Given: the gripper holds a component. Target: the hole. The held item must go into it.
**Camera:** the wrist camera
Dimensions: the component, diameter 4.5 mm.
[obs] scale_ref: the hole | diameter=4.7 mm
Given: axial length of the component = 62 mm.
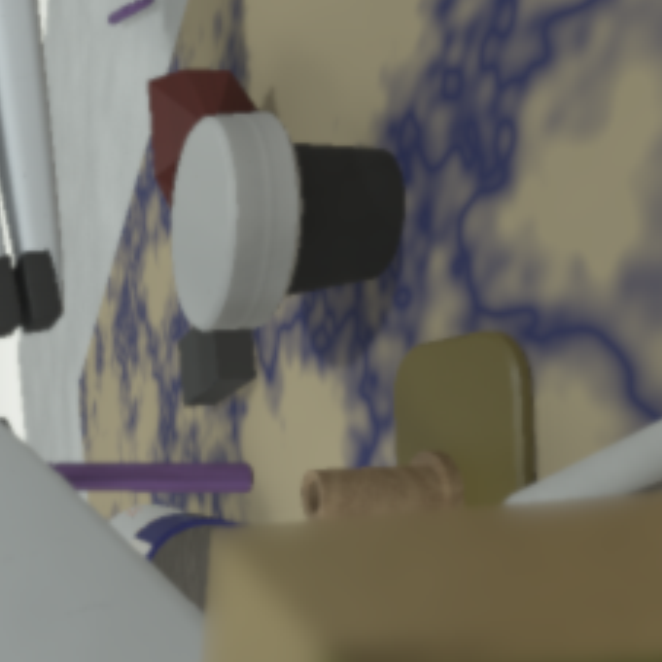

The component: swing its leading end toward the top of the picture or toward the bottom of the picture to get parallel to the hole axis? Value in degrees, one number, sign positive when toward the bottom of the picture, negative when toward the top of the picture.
-3

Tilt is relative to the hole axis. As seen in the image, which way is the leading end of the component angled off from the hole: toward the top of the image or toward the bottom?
bottom

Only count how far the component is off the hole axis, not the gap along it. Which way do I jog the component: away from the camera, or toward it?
away

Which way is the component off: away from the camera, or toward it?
toward

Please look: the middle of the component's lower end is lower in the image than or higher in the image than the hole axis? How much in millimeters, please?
higher, 3 mm

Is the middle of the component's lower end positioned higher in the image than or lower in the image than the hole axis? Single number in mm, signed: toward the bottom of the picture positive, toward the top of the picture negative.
-3
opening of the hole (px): (312, 497)
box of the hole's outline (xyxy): [305, 481, 318, 512]
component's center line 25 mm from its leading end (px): (73, 476)
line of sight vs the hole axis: 68°

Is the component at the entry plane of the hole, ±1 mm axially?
no
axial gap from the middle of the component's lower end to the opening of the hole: 11 mm
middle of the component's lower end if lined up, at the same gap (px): (237, 500)
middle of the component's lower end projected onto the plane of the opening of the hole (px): (328, 474)
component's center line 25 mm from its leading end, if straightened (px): (75, 485)
